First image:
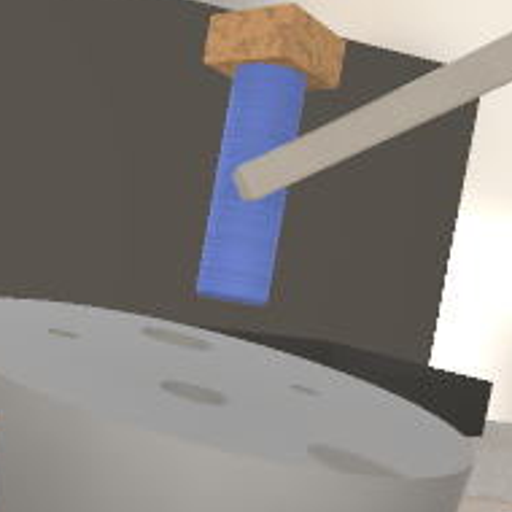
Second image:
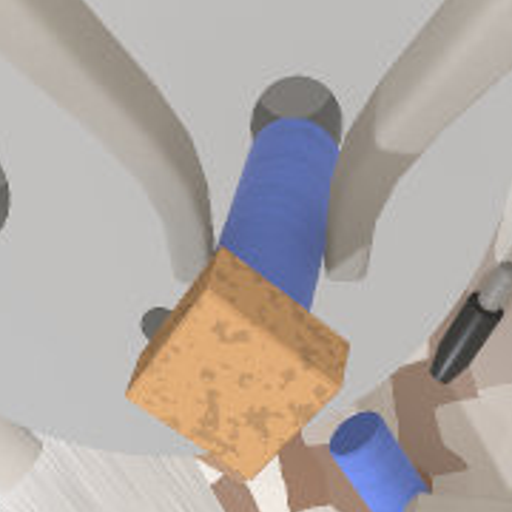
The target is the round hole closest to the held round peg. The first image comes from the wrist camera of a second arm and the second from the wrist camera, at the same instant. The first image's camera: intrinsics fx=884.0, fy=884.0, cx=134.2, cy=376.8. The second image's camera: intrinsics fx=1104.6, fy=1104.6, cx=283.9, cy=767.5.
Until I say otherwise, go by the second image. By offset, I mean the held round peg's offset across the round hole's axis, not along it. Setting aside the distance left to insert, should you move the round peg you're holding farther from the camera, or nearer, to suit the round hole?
Farther
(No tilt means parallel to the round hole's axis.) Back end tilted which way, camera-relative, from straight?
Away from the camera.
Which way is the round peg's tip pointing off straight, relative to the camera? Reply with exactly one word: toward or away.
toward
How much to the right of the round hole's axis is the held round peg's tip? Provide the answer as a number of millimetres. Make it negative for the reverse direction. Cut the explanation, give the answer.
-0.6
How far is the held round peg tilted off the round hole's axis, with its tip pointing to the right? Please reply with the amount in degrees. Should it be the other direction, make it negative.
10
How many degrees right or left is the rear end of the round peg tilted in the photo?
10° left.
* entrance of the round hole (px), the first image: x=195, y=392
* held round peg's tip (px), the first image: x=230, y=300
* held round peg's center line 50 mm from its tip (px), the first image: x=270, y=78
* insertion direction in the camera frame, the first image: [-0.23, 0.95, 0.22]
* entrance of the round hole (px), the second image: x=296, y=127
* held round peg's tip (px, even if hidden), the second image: x=295, y=165
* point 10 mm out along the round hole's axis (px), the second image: x=298, y=150
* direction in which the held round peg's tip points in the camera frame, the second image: [0.15, -0.81, 0.56]
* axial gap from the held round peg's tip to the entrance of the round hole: 22.6 mm
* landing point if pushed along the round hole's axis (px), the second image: x=292, y=112
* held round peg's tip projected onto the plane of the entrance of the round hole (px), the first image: x=205, y=394
